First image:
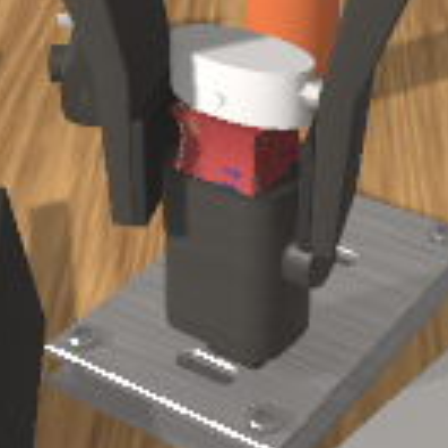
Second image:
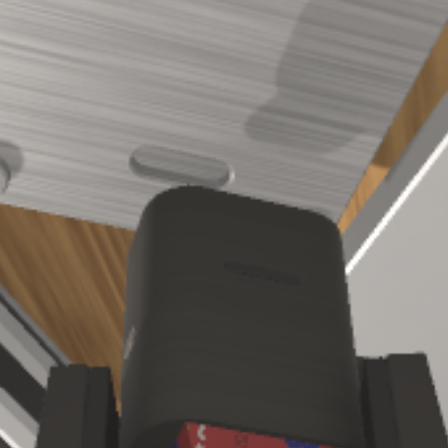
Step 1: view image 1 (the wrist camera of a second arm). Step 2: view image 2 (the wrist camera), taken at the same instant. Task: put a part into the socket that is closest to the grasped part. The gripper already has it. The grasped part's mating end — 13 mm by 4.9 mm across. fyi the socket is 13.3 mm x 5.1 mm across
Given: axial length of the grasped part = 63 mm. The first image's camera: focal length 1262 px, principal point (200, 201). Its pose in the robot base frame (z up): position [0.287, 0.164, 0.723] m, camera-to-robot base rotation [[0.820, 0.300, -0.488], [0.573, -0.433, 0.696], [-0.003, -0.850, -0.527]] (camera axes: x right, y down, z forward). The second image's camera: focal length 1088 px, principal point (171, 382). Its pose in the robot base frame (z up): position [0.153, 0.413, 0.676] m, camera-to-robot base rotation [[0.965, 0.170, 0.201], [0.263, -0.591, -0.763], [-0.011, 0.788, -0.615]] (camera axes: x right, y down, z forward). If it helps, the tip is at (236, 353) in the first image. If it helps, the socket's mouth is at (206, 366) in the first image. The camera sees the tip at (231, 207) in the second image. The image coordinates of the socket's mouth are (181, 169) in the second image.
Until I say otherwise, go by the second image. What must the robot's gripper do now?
Shift the part 6.4 mm left and 1.5 mm towards the camera. Then slide it straight in.

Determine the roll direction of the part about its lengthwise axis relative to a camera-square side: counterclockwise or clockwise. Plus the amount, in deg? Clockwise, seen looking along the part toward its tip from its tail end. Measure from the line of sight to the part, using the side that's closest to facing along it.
20° clockwise

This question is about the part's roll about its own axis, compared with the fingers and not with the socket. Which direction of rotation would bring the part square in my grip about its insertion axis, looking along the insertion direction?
Counterclockwise

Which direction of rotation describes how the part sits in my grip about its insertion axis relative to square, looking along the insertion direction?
Clockwise

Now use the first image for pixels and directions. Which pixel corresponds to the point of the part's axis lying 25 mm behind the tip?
(238, 243)

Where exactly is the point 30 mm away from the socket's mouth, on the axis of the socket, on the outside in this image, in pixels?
(206, 236)

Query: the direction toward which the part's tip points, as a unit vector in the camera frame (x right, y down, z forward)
[0.00, 0.85, 0.53]

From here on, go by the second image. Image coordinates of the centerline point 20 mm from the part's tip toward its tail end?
(235, 324)

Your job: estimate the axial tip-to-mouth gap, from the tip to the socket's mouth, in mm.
5.8

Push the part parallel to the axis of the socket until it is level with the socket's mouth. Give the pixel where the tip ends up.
(230, 177)

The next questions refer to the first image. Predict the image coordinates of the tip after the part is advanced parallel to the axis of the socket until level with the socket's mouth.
(236, 377)

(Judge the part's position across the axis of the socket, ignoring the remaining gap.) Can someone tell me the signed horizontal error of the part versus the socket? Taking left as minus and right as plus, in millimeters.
+5.7 mm

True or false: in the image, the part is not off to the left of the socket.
True
